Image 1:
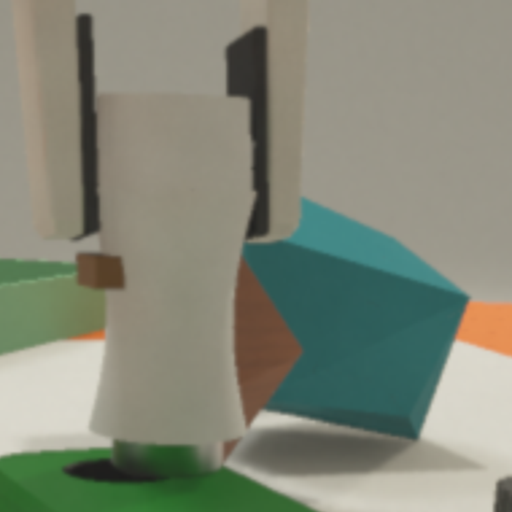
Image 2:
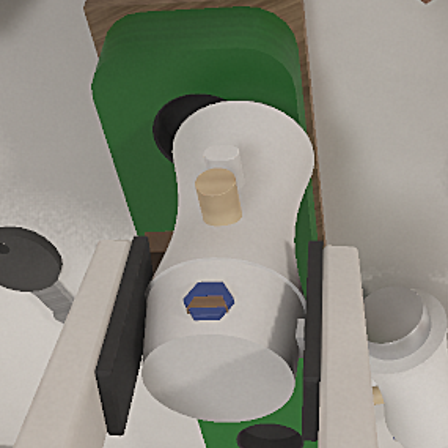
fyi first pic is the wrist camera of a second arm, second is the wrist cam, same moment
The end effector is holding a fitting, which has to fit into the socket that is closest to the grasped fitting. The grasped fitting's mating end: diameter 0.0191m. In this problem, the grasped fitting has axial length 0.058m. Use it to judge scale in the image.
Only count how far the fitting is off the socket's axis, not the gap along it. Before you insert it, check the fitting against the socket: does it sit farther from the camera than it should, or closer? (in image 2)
Closer
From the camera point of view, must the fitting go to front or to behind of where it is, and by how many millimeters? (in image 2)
To behind, 1.7 mm
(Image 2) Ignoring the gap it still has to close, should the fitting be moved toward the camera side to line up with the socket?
No
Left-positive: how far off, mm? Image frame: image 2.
-8.2 mm
